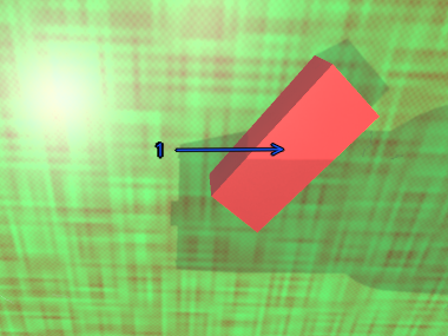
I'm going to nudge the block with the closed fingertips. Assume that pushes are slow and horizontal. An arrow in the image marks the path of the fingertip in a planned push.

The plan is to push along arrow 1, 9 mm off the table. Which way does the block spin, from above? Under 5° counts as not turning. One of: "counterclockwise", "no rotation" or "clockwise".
counterclockwise
